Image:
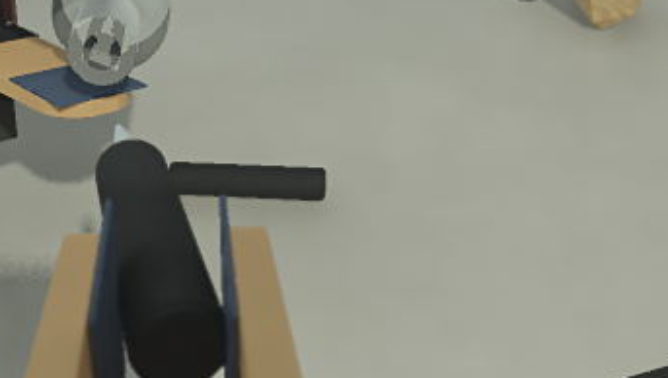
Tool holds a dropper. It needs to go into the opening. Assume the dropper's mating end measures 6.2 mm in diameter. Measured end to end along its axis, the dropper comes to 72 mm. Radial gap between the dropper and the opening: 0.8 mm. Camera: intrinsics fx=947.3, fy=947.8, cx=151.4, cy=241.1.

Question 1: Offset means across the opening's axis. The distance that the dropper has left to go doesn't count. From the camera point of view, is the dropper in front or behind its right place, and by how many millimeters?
Behind, 0.8 mm

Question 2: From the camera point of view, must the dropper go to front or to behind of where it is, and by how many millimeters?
To front, 0.8 mm

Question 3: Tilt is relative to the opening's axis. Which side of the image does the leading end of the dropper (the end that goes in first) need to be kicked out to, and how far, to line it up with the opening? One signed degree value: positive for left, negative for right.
-7°

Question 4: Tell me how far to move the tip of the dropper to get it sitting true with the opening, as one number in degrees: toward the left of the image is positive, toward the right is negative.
-7°

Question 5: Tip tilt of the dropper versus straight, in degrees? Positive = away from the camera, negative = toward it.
+4°

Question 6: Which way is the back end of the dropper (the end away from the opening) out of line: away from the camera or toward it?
Toward it

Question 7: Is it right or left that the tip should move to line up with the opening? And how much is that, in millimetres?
Left, 5.8 mm

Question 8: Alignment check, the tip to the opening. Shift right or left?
Left
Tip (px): (118, 127)
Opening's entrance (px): (101, 51)
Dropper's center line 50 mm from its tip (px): (154, 255)
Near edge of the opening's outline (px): (105, 33)
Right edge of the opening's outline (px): (120, 55)
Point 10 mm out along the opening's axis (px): (98, 66)
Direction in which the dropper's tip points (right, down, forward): [-0.12, -0.42, 0.90]
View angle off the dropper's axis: 19°
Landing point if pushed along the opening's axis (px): (128, 61)
